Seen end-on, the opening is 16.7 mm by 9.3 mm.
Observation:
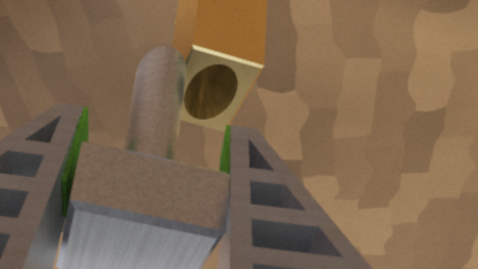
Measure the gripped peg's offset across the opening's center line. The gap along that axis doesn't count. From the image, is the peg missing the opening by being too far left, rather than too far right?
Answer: Yes
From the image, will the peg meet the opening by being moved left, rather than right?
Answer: No
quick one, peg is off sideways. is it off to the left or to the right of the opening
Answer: to the left
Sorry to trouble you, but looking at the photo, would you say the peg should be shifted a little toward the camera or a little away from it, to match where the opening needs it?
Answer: away
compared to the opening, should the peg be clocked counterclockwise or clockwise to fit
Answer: clockwise
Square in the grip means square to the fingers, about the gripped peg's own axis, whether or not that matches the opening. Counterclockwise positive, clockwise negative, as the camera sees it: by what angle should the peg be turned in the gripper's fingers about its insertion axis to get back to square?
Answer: 10°
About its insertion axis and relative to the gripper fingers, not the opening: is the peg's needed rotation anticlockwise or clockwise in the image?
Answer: anticlockwise
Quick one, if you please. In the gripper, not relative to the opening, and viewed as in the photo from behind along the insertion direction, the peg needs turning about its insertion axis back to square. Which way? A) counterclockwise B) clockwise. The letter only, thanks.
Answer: A
